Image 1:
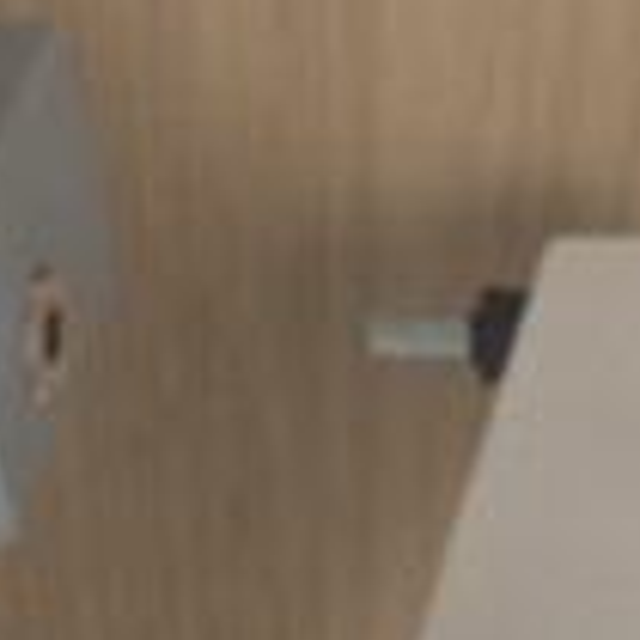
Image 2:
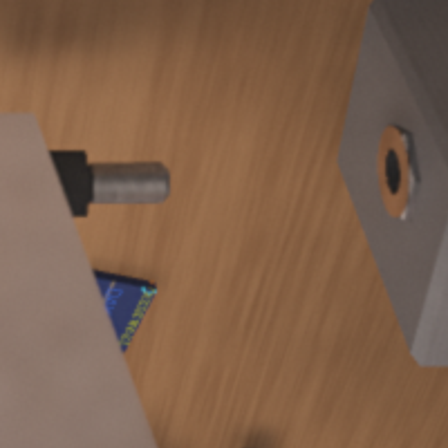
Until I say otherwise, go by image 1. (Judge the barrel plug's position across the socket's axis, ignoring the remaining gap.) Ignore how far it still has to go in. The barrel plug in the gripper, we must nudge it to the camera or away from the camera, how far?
Away from the camera, 1 mm.
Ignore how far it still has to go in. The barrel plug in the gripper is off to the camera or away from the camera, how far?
To the camera, 1 mm.
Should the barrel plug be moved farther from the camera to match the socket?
Yes
